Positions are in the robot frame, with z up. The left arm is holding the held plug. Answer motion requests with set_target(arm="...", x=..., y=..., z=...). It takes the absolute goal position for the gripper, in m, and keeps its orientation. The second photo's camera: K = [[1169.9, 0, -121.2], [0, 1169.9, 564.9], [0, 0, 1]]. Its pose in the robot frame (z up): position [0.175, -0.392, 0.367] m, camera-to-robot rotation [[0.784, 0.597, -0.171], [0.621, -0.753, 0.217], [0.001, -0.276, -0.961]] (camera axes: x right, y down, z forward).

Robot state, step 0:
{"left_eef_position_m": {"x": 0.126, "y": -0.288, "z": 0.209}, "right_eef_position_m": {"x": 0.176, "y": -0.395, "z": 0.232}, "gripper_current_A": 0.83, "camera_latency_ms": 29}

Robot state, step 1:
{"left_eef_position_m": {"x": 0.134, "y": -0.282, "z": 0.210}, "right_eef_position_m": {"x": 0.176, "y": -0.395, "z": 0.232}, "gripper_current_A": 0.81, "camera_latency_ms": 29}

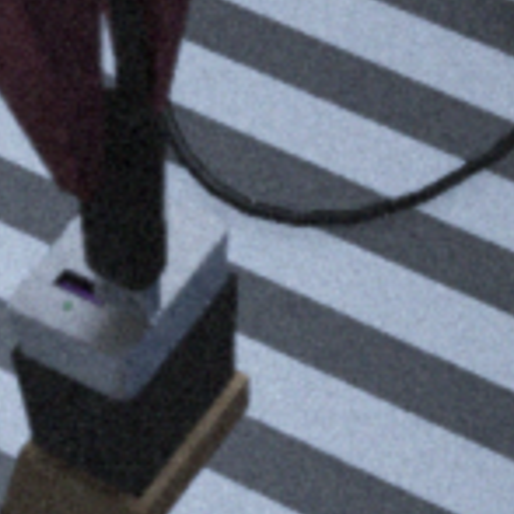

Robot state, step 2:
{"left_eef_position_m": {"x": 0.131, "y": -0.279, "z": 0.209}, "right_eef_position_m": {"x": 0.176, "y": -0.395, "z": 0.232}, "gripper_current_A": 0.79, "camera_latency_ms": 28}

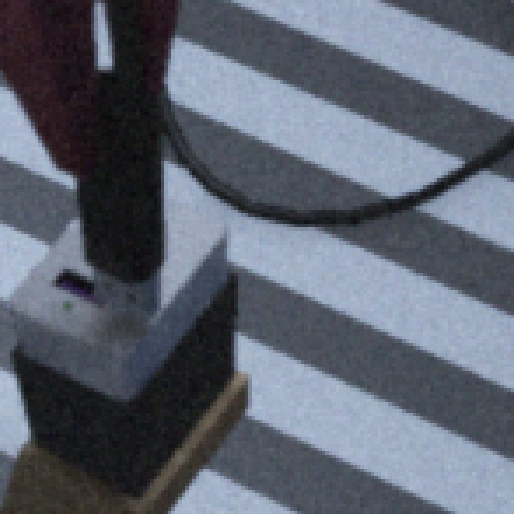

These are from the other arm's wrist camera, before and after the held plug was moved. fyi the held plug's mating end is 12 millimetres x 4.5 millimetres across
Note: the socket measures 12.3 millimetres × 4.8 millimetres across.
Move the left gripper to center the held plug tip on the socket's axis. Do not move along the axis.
set_target(arm="left", x=0.120, y=-0.277, z=0.205)
